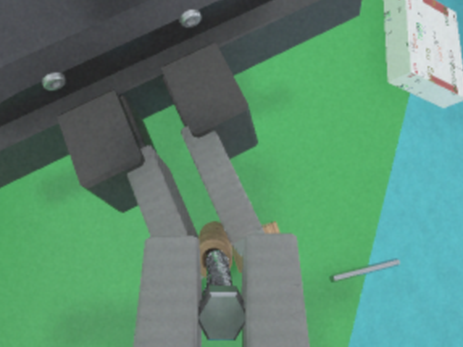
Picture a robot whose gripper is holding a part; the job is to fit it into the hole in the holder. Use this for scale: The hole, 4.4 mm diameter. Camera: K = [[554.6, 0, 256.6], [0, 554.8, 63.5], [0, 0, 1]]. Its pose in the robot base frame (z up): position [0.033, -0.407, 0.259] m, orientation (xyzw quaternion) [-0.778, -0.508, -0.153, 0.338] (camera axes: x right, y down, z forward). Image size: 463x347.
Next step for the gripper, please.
Swing the part's rear end 5 deg up in the image, pivoting on its tip. Move the part 1 mm left and 1 mm down in the image. Then slide it straight in.
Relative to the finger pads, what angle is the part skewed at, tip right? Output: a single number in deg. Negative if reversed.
-2
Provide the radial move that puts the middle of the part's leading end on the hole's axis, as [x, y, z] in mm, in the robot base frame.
[0.7, -0.9, -0.7]
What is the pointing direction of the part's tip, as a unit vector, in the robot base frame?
[-0.10, 0.59, -0.80]
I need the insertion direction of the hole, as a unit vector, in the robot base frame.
[0.00, 0.59, -0.81]
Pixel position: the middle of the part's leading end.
(217, 261)
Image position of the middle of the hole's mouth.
(213, 259)
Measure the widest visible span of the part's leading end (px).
23 px
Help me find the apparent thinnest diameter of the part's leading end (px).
22 px
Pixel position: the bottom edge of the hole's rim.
(213, 272)
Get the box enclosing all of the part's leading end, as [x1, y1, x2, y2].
[206, 250, 228, 272]
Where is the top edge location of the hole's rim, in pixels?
(213, 247)
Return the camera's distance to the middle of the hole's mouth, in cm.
11.0 cm
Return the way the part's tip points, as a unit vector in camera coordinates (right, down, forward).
[-0.10, 0.06, 0.99]
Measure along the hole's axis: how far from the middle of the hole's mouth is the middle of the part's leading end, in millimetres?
Unclear when looking along the axis: probably 6 to 18 mm. A look from the side would settle it.
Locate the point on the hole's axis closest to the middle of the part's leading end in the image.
(212, 268)
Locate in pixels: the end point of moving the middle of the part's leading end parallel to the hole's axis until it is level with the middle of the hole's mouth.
(217, 253)
